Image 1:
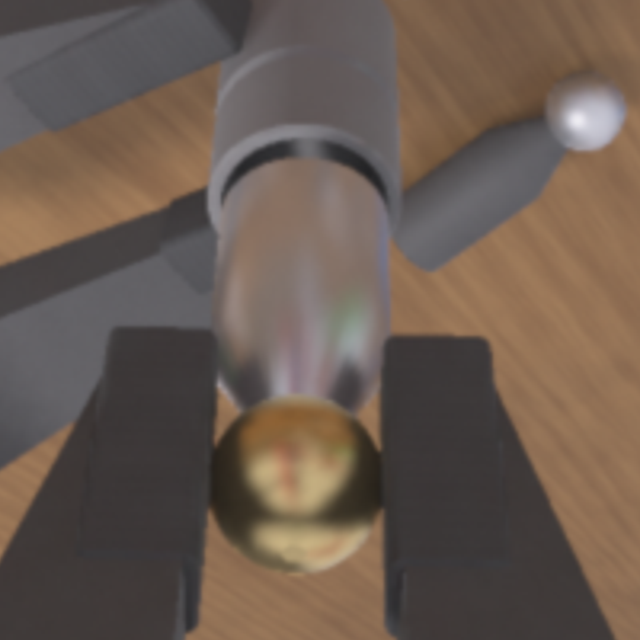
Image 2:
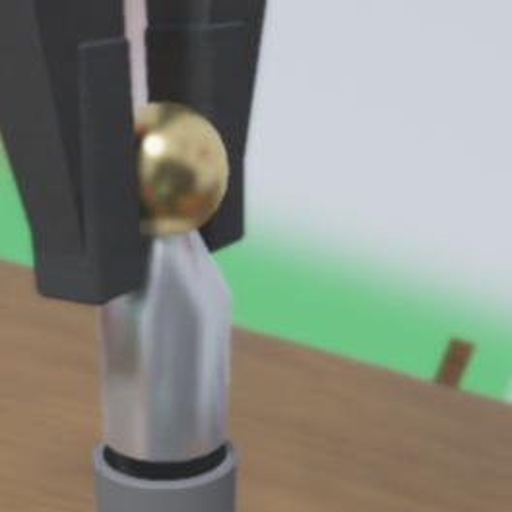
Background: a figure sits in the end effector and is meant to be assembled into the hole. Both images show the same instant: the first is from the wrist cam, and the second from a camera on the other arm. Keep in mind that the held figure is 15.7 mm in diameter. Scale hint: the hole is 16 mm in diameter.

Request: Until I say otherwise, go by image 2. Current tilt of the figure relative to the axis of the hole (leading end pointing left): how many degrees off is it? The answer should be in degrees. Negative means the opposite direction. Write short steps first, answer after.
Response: Leading end at (164, 435)
30 mm back along its center line: (163, 193)
If it were straight, that would be at (160, 192)
The difference has a component of 2.7 px right
At about 9.03 px/mm, that's 2.7 / 9.03 = 0.3 mm
Its rear end leans asin(0.3 / 30) = 1° that way, so its leading end points left
Final answer: 1
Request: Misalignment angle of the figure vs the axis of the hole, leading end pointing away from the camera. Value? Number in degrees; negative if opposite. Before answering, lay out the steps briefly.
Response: If it were straight, the figure would be seen about 64° from end-on
It's seen about 64° from end-on
Its rear end leans 64 - 64 = 0°
Final answer: 0
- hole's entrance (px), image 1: (304, 205)
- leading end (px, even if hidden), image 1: (304, 220)
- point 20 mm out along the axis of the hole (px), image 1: (300, 352)
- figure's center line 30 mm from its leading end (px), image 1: (296, 461)
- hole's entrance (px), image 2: (164, 451)
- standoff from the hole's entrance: 2.2 mm
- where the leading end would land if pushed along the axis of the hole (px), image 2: (164, 451)
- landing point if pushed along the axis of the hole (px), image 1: (304, 205)
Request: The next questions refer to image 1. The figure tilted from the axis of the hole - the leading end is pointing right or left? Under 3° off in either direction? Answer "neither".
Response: neither
